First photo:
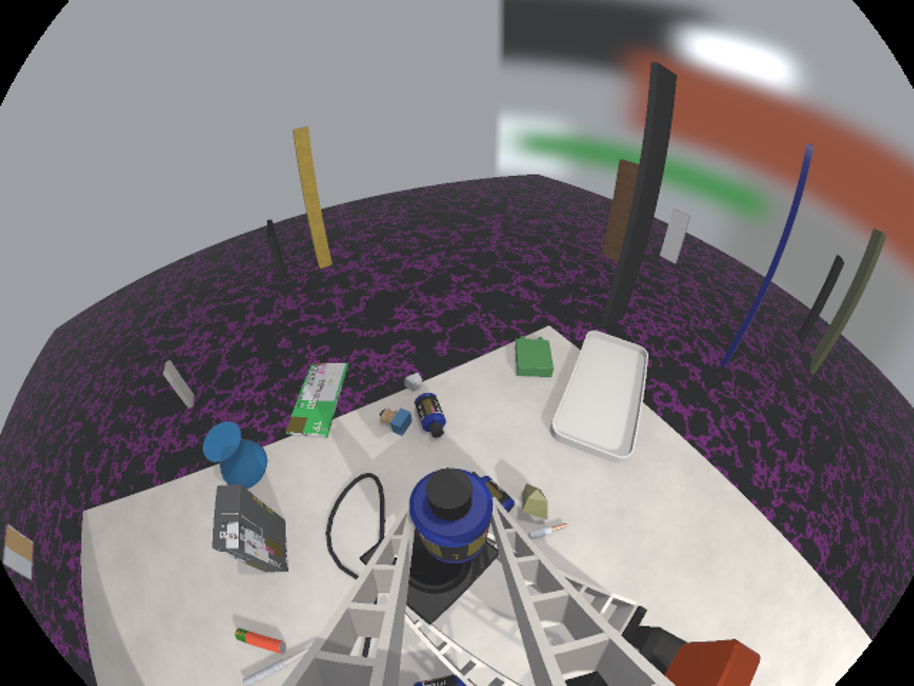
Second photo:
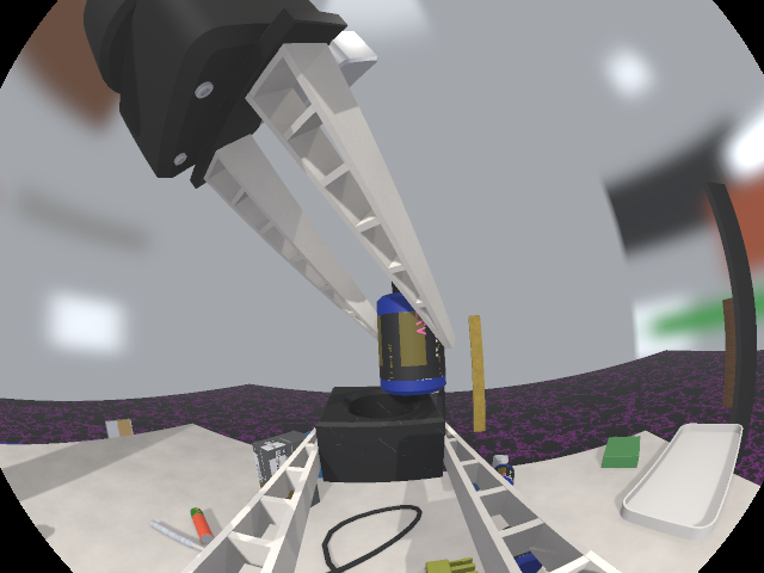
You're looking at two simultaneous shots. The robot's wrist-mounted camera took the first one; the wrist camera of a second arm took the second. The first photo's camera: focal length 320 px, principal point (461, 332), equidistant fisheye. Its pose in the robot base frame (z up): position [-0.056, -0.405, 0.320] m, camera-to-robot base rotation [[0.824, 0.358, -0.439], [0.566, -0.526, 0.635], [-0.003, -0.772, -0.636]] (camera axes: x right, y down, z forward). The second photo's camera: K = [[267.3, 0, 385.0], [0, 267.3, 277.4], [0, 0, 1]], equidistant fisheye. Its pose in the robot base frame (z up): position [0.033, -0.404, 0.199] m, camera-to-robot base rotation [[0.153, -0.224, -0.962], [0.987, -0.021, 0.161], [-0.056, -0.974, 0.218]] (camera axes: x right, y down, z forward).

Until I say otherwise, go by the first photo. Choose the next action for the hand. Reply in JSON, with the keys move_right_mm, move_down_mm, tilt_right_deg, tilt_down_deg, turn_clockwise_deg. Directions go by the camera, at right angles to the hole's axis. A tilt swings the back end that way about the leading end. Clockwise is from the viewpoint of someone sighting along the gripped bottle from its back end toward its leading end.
{"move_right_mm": -8.5, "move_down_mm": 11.3, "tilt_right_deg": 8, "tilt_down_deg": 6, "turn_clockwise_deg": 0}
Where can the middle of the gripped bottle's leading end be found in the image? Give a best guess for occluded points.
(454, 534)
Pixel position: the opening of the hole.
(433, 558)
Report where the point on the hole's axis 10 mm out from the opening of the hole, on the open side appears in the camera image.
(434, 556)
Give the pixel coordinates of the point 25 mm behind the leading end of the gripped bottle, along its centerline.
(452, 517)
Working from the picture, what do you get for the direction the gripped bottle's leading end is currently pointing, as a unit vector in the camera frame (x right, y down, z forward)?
[0.01, 0.79, 0.62]
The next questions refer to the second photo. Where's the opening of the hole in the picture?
(381, 401)
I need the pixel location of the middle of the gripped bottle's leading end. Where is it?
(413, 389)
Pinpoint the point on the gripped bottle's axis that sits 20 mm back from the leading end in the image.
(411, 344)
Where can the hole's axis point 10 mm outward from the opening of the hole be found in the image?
(380, 380)
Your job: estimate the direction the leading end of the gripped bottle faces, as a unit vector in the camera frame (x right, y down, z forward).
[0.05, 0.97, -0.24]
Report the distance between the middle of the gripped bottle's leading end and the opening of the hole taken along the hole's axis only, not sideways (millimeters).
4
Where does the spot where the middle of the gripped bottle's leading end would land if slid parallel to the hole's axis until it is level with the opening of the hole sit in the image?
(413, 399)
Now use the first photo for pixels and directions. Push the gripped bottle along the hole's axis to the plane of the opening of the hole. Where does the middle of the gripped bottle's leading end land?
(453, 535)
